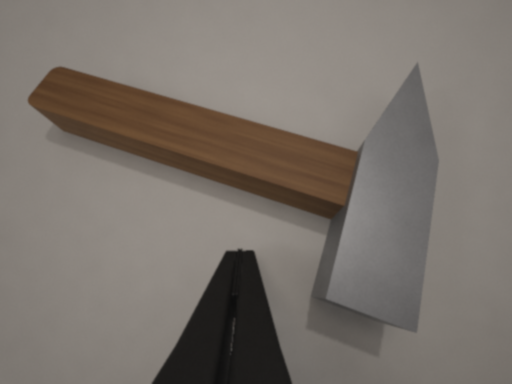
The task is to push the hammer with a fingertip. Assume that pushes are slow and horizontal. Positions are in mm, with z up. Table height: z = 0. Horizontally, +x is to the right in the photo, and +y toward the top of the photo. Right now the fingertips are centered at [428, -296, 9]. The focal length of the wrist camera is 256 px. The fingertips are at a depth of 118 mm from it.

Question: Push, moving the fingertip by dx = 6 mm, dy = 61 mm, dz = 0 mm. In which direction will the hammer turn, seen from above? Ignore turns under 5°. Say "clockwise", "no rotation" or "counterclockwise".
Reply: clockwise

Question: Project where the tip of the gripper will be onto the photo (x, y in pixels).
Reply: [253, 143]

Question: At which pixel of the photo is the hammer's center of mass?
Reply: [359, 196]

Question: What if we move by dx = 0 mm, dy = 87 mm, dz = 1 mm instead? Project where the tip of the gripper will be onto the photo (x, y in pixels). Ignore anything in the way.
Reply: [243, 103]

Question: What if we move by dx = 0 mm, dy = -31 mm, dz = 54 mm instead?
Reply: [217, 378]
